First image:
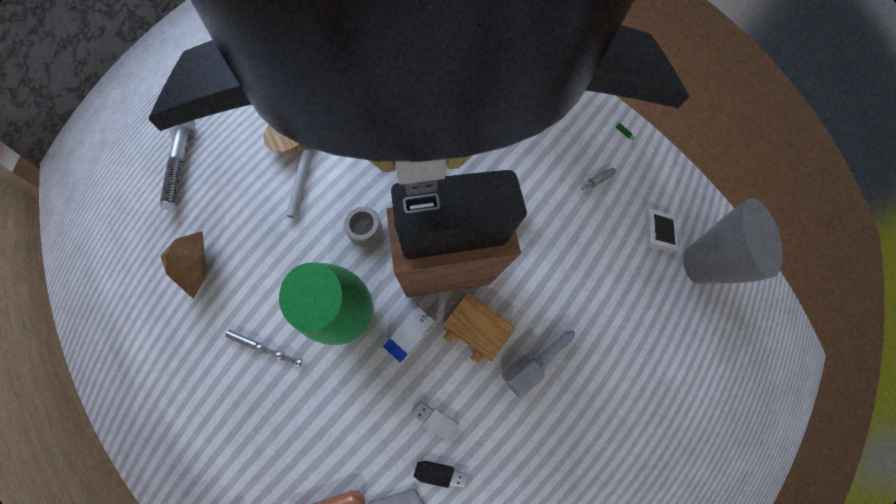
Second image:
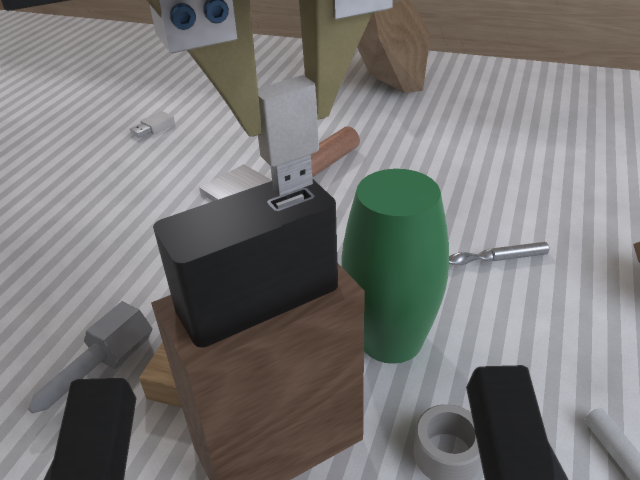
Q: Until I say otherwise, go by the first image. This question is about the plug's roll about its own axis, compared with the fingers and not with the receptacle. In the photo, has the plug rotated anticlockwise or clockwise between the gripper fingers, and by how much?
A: It has rotated 6° anticlockwise between the fingers.

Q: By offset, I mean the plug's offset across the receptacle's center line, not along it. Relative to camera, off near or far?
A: Far

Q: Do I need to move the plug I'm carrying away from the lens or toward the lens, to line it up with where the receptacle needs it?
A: I need to move it toward the lens.
